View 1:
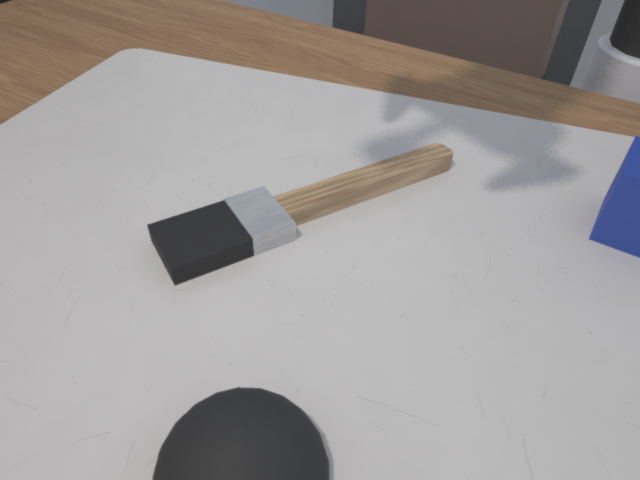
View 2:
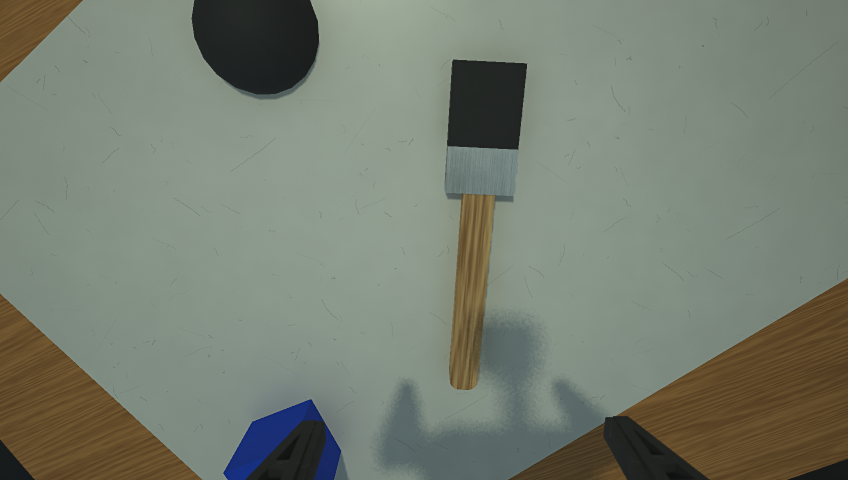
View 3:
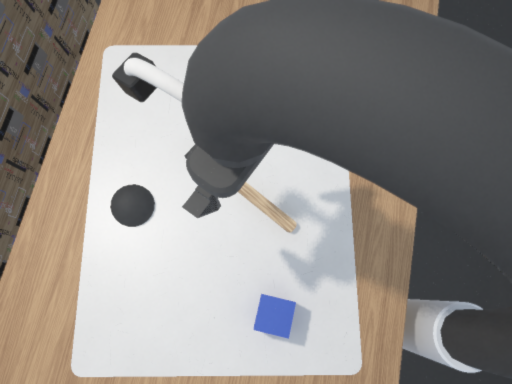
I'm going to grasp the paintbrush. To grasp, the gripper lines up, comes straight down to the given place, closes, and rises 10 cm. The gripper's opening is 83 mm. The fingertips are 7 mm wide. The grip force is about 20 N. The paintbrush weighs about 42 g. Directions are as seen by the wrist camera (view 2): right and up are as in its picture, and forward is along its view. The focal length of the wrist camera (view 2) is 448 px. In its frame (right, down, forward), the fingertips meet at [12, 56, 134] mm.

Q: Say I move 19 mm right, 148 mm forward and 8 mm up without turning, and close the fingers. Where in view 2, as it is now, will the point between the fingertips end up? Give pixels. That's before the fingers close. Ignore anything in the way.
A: [473, 316]

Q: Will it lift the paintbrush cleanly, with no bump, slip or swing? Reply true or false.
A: true
